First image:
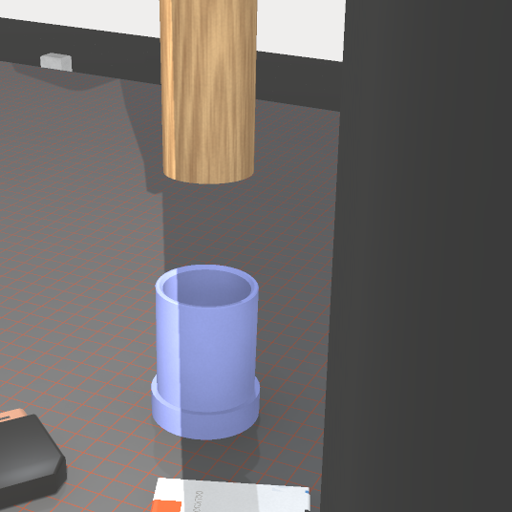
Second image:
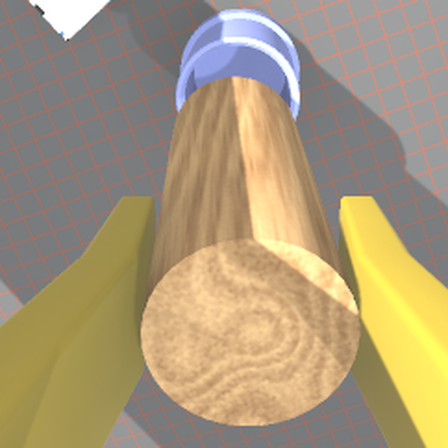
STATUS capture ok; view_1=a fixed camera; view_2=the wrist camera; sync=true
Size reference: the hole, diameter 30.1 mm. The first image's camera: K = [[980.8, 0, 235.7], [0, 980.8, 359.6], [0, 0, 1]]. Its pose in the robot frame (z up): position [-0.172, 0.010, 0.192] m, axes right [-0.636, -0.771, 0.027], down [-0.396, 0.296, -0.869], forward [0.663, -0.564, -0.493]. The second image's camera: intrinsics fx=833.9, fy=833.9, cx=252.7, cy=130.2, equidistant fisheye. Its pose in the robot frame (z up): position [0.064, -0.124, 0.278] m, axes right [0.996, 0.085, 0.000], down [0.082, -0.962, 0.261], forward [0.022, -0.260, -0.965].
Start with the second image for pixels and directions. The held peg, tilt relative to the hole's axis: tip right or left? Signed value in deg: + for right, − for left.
-2.5
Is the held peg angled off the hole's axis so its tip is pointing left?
yes
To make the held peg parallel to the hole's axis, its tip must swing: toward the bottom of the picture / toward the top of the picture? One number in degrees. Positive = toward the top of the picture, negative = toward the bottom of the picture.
-1.2
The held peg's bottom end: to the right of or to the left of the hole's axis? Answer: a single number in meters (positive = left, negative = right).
0.0000
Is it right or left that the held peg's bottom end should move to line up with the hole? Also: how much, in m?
0.0000 m
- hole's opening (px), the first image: [207, 285]
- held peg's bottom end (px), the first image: [208, 170]
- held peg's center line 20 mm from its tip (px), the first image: [208, 107]
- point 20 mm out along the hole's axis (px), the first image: [207, 229]
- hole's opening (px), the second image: [237, 98]
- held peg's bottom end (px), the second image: [234, 137]
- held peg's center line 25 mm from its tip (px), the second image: [237, 172]
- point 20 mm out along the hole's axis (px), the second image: [236, 116]
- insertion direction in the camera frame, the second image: [0.00, -0.26, 0.97]
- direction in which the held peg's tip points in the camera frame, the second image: [-0.04, -0.28, 0.96]
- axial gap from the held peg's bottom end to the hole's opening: 0.0401 m
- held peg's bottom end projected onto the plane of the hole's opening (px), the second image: [237, 98]
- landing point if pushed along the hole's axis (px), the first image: [207, 284]
